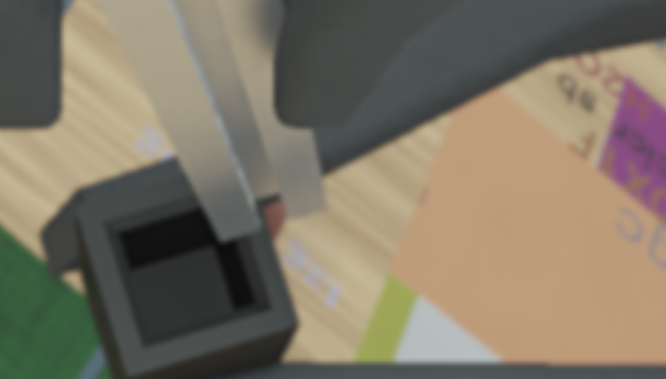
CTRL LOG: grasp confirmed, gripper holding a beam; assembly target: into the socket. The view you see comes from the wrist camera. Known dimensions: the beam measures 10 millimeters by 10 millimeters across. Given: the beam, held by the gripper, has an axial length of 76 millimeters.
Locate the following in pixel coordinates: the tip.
(260, 173)
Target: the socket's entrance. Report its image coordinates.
(187, 265)
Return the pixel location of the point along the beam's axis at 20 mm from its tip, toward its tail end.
(239, 115)
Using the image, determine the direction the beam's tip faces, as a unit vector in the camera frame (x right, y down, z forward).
[0.15, 0.11, 0.98]
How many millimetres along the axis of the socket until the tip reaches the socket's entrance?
Can't tell exactly when looking along the axis: roughly 0 to 12 mm. A side view would settle it.
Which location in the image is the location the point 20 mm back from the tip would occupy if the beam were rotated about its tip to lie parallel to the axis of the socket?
(278, 106)
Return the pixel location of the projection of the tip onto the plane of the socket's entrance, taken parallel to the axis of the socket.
(254, 191)
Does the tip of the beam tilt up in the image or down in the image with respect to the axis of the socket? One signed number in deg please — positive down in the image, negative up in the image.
-2
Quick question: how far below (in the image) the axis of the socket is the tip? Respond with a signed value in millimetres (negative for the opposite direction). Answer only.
-7.0
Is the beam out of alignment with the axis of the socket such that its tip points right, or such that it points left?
Right
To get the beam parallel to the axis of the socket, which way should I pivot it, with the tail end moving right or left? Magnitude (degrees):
9° right
